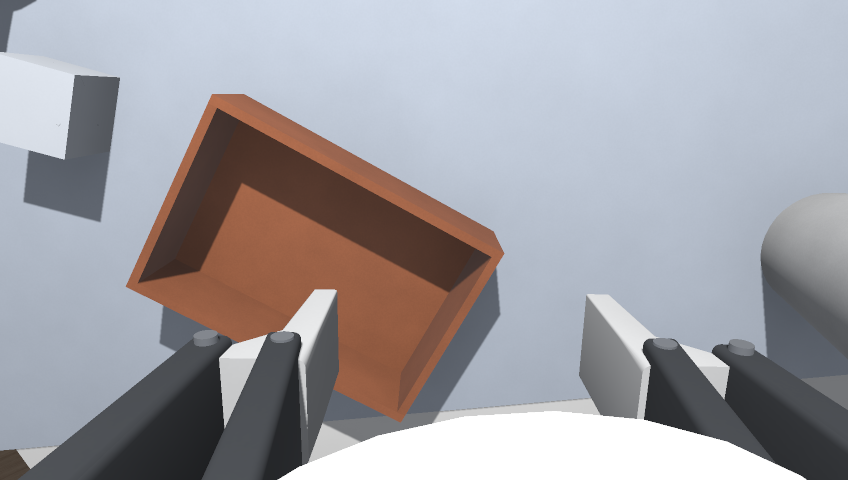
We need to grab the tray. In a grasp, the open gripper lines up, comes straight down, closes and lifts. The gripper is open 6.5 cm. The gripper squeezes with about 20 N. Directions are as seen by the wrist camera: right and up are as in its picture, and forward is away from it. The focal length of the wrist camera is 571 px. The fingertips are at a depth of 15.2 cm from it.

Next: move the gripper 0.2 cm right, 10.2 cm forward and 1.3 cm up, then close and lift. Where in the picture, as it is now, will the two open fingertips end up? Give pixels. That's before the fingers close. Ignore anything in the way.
[377, 264] and [524, 267]

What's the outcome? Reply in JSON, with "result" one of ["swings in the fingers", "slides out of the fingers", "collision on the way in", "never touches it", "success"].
{"result": "success"}

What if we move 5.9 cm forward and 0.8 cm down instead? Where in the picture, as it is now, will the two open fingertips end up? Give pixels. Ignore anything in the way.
[362, 327] and [538, 330]

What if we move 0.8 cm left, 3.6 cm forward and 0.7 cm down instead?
[329, 336] and [526, 339]

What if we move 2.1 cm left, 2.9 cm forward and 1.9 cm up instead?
[285, 255] and [490, 259]

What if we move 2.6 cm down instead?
[338, 429] and [582, 433]

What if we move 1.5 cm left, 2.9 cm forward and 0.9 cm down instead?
[304, 344] and [509, 348]

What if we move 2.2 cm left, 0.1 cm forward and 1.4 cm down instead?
[257, 382] and [500, 386]

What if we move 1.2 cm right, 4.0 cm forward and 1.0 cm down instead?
[392, 343] and [586, 347]

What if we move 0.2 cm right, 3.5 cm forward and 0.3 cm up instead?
[361, 306] and [559, 310]
